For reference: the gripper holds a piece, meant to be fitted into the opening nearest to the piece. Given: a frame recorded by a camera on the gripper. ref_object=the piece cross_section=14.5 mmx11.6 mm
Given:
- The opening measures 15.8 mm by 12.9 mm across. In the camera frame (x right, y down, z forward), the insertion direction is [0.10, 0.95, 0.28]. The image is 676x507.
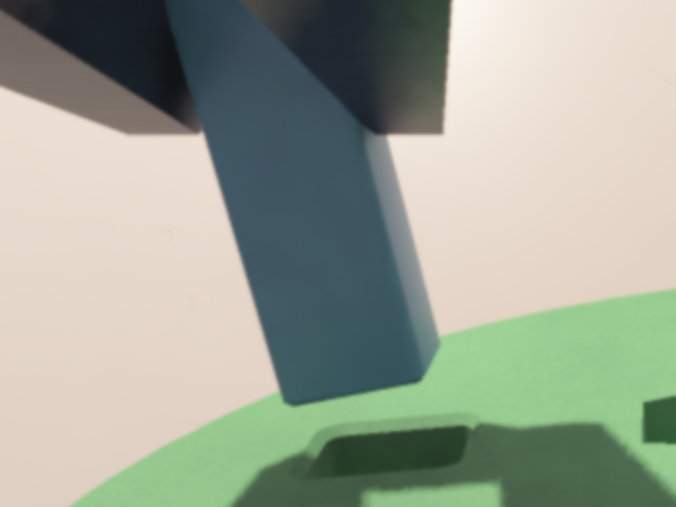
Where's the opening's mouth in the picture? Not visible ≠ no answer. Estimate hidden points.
(388, 444)
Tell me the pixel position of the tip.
(366, 378)
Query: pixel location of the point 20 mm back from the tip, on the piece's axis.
(313, 187)
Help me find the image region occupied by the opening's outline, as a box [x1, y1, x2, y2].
[296, 414, 472, 476]
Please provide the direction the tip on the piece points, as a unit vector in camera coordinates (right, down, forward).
[0.20, 0.94, 0.27]
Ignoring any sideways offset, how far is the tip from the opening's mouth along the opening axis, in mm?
7.4 mm
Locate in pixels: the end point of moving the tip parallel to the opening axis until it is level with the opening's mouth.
(377, 445)
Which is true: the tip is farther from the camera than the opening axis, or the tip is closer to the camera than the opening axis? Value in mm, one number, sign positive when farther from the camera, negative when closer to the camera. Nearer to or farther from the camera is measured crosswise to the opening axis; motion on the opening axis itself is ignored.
0.3
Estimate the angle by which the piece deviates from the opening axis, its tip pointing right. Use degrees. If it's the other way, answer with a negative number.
6
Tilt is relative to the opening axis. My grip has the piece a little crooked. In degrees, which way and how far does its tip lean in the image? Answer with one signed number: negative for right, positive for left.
-6°
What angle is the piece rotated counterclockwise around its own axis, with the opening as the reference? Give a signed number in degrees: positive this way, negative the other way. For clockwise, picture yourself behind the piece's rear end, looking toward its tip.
0
